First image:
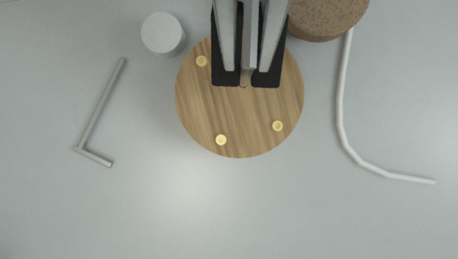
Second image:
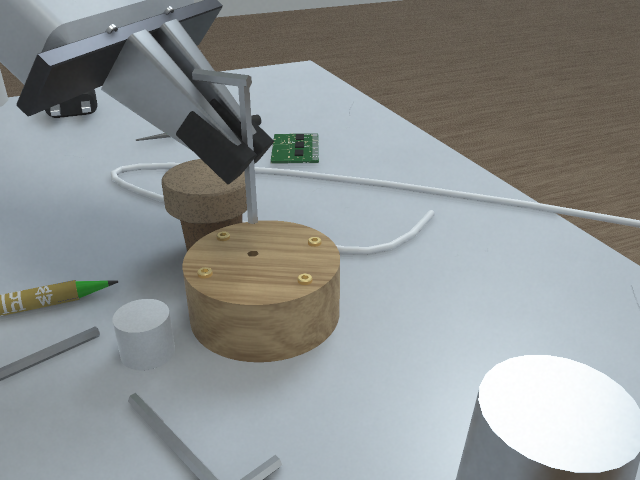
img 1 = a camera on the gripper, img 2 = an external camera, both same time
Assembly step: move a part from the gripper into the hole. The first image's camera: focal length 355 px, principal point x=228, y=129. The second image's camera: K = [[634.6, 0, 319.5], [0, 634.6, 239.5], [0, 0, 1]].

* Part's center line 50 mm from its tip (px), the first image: x=248, y=64
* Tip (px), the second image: x=253, y=221
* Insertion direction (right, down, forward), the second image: [0.01, 0.86, 0.51]
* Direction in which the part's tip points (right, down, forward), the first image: [0.01, -0.02, 1.00]
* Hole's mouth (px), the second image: x=252, y=253
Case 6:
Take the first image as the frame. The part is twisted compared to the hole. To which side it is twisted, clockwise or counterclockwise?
Clockwise
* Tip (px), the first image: x=243, y=82
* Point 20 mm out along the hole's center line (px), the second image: x=249, y=211
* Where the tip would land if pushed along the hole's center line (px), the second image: x=255, y=255
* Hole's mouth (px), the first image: x=243, y=83
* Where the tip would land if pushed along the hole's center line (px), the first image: x=242, y=86
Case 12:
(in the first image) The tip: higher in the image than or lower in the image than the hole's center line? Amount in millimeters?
Lower, 1.4 mm
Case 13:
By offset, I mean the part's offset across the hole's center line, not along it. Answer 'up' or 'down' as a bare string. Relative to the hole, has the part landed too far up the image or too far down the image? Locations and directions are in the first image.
down
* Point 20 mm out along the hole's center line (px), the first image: x=244, y=78
